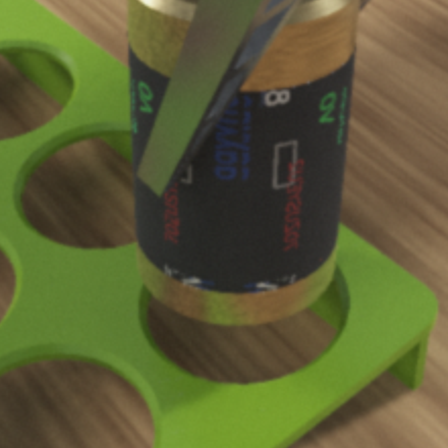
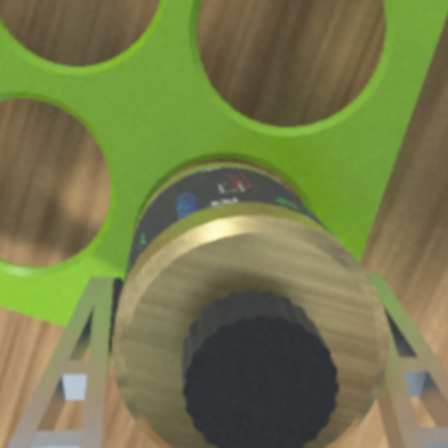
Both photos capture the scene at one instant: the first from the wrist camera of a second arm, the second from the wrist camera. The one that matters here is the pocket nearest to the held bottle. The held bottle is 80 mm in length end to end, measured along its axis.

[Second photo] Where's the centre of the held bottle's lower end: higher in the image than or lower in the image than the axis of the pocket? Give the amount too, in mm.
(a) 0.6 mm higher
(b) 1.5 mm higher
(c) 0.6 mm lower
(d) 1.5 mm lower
b
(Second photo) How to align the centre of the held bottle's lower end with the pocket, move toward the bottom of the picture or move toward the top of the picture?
Down
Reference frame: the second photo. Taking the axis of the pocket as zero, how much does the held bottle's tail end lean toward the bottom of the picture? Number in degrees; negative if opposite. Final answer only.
-1
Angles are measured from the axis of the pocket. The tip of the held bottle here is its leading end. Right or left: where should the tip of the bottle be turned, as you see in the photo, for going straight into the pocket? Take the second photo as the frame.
right
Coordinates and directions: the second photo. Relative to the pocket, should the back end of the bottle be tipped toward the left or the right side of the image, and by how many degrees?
Toward the left side, 8 degrees
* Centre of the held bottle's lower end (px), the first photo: x=235, y=264
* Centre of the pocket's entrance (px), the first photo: x=243, y=300
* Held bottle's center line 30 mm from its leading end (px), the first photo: x=239, y=143
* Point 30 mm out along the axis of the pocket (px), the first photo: x=237, y=200
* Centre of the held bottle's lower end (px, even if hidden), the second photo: x=222, y=251
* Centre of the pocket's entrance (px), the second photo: x=225, y=247
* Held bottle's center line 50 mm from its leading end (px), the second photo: x=241, y=319
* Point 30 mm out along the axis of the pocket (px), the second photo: x=214, y=281
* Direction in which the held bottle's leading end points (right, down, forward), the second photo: [-0.01, -0.25, 0.97]
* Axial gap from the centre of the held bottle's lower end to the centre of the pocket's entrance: 10.7 mm
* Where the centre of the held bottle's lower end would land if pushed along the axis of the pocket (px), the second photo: x=225, y=241
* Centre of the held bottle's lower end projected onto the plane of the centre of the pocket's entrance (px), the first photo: x=238, y=297
